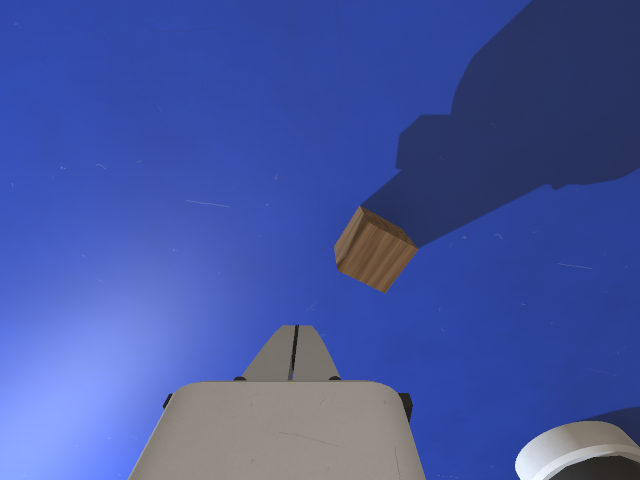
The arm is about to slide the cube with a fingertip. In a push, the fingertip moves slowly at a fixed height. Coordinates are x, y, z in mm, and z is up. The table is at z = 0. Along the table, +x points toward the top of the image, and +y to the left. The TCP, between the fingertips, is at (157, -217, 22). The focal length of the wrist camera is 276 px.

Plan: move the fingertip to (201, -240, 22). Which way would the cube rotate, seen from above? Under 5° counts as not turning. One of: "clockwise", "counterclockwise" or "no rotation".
clockwise

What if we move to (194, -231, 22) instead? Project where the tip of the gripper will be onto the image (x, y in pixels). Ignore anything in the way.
(324, 269)

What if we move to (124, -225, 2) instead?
(312, 349)

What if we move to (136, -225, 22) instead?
(312, 359)

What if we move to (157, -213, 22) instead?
(290, 330)

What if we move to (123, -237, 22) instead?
(333, 375)

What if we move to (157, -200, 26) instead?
(263, 336)
